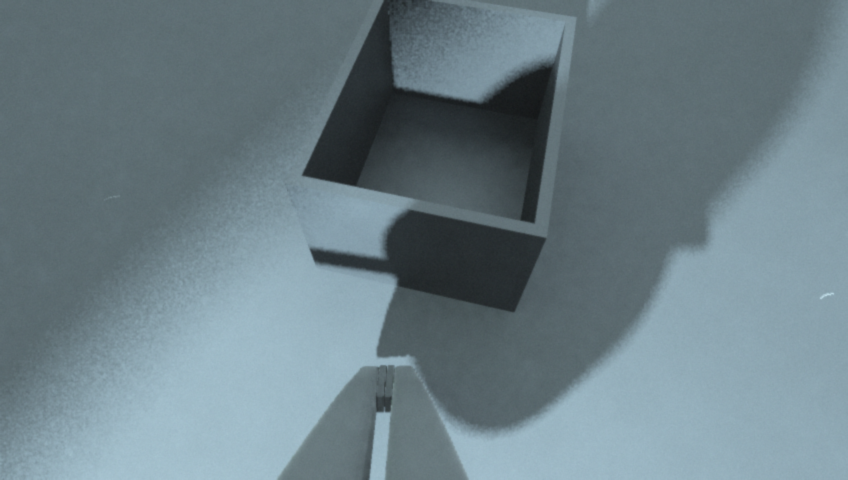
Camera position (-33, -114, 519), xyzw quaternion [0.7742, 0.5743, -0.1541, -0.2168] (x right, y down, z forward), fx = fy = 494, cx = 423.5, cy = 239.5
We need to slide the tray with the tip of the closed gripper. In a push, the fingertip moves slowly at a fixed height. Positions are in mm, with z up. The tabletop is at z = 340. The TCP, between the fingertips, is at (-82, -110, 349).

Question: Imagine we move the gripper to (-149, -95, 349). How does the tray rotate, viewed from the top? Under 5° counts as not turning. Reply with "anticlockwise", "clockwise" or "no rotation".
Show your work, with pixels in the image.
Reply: The push goes from (387, 372) to (381, 209).
In the image, it goes mostly up.
The center of mass is at (444, 153). Projected to the push's height, it's at (442, 174).
The push's line passes left of the center of mass.
Pushing up, left of the center of mass, turns it clockwise.
Answer: clockwise

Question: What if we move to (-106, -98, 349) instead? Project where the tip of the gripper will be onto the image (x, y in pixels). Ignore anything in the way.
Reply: (402, 301)

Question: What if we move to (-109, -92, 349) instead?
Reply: (415, 290)

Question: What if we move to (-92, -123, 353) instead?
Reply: (344, 351)

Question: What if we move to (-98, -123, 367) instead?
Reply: (333, 319)
